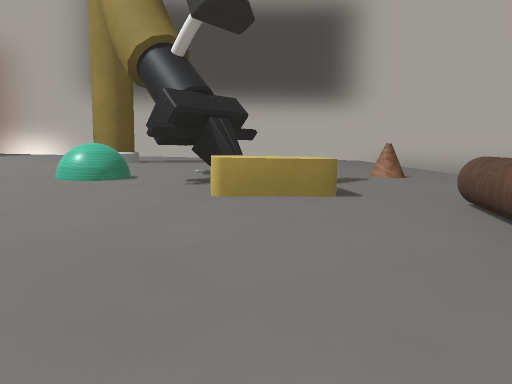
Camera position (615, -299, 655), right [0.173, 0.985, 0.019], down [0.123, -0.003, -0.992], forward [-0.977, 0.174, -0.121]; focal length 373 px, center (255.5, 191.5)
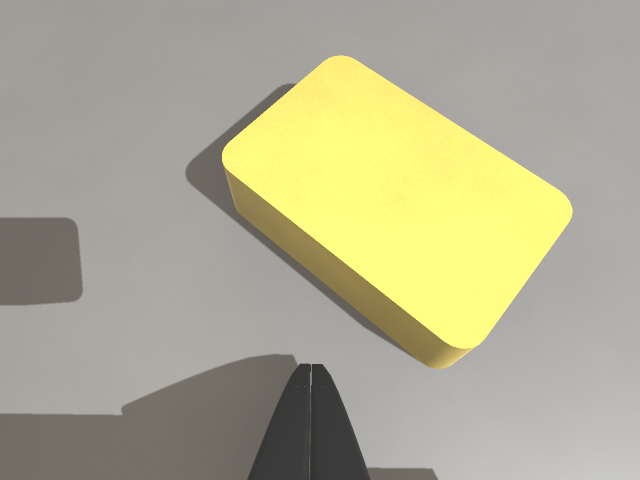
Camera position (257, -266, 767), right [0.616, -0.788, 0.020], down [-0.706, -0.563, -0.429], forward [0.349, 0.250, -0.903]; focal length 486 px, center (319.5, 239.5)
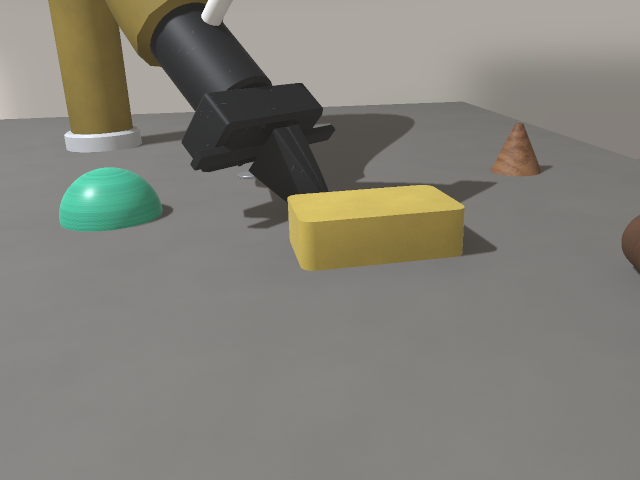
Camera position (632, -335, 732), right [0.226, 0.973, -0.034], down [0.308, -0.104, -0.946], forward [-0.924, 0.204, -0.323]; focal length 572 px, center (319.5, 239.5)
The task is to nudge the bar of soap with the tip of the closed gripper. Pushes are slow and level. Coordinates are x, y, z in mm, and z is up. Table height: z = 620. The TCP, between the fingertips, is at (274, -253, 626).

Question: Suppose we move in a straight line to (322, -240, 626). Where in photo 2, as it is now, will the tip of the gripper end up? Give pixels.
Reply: (372, 239)

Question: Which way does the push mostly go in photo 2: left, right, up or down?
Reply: up

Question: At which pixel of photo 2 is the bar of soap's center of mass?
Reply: (386, 203)

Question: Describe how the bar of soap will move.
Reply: It slides along with almost no turn.
